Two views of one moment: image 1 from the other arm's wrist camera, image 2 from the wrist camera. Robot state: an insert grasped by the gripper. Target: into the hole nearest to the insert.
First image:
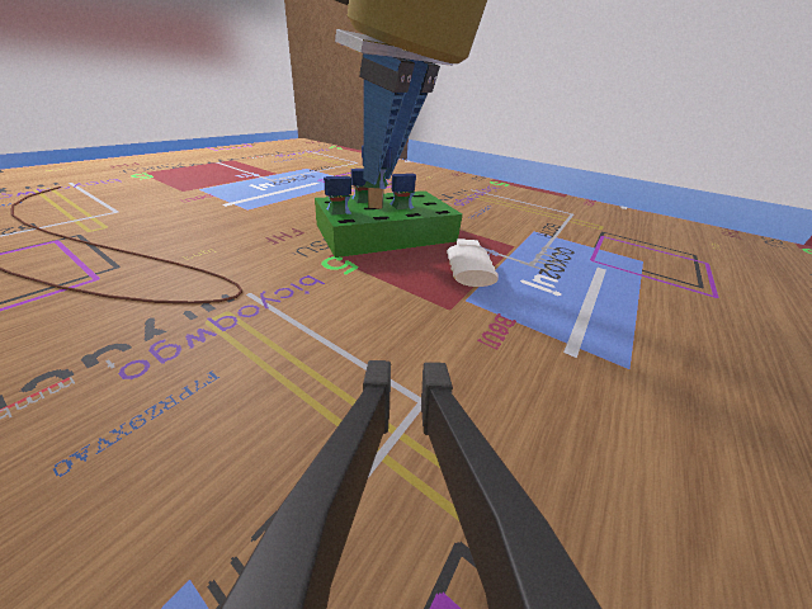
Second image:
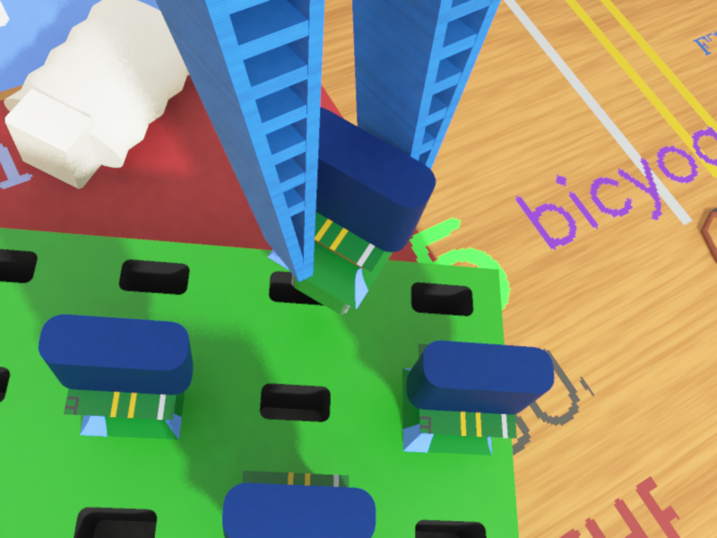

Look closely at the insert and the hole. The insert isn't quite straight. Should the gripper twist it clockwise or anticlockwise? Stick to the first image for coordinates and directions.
anticlockwise

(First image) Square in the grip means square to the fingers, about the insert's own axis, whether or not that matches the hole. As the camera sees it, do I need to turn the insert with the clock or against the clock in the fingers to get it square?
with

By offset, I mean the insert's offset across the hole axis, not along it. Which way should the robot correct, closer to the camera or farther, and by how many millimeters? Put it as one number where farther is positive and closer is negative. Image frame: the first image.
-2 mm

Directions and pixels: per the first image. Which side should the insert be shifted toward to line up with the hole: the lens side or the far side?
the lens side

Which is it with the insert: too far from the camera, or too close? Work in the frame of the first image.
Too far from the camera, 2 mm.

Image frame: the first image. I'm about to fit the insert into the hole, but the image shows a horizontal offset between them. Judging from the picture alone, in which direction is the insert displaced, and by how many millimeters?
Left, 5 mm.

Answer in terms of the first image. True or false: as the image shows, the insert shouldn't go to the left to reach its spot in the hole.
True
